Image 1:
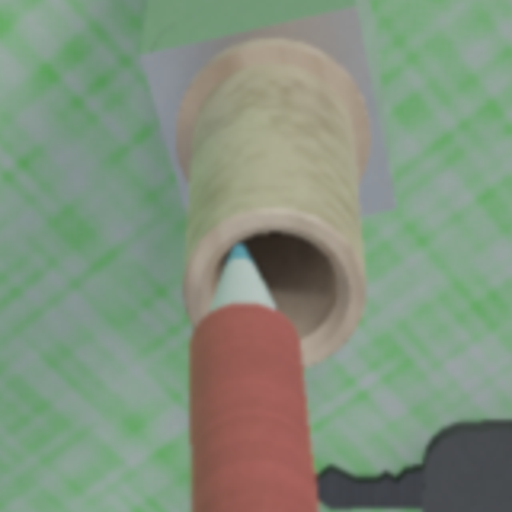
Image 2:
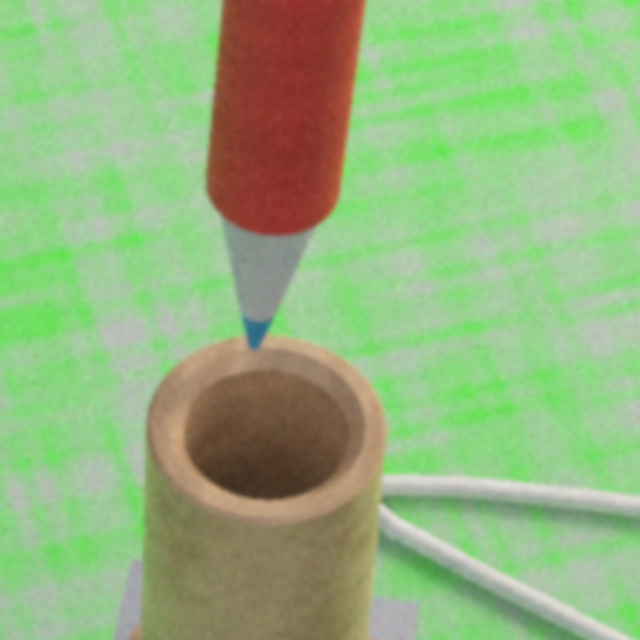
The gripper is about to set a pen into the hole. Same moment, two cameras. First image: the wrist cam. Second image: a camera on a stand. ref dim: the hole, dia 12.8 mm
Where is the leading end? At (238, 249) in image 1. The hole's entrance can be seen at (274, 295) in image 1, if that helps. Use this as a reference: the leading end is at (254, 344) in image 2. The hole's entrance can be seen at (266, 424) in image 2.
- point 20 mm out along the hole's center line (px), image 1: (275, 405)
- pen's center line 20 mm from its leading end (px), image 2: (273, 175)
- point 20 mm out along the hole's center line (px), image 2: (276, 254)
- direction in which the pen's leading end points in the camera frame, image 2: [-0.10, 0.63, 0.77]
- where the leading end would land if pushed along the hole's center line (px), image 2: (253, 356)
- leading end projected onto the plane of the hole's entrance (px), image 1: (238, 242)
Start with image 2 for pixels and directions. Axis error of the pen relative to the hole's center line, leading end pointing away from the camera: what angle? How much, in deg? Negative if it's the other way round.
0.6
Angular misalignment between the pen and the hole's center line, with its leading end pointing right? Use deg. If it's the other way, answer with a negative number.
-2.2
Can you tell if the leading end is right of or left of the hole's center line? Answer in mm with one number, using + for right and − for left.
-1.3
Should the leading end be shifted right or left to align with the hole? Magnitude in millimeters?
1.3 mm right
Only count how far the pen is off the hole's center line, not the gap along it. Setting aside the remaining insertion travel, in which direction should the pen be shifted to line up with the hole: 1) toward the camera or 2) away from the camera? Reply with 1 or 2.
1
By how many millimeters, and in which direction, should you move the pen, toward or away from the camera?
6.7 mm toward the camera
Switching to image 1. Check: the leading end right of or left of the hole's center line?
left
